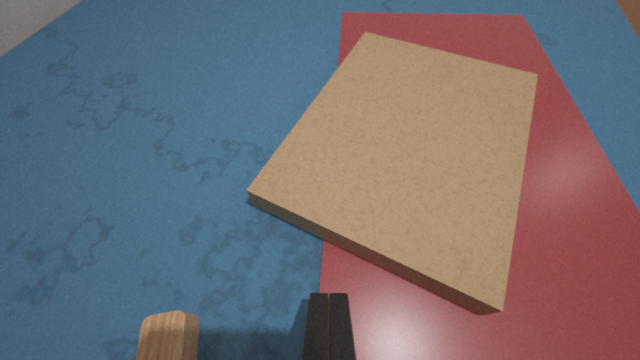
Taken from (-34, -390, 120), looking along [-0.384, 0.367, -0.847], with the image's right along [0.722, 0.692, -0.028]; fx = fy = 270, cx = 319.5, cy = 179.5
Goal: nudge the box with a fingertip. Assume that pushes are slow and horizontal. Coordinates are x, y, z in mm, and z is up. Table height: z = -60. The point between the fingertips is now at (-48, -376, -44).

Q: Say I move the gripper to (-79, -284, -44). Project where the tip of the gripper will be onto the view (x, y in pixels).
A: (383, 173)

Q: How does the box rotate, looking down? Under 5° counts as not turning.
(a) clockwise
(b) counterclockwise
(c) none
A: c

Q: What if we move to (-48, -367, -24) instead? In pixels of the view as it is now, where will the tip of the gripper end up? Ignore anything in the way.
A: (341, 287)
